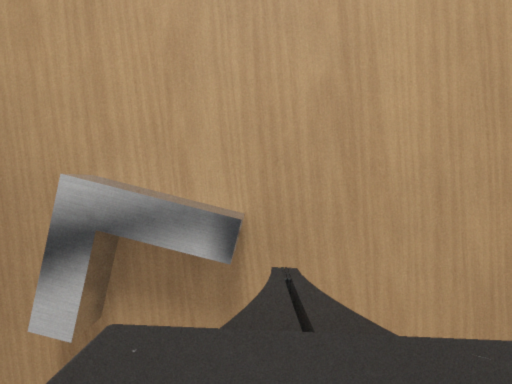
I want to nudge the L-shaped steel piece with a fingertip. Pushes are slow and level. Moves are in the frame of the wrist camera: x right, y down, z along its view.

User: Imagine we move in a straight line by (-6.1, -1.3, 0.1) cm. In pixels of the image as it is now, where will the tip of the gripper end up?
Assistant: (191, 256)

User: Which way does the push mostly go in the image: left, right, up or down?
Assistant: left

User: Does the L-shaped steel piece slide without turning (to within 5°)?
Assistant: Yes
